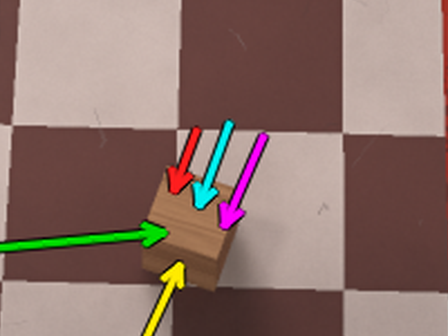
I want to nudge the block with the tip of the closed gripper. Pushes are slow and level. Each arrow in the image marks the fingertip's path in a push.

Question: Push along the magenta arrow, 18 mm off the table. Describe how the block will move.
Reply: It slides, and turns clockwise by about 55° (seen from above).
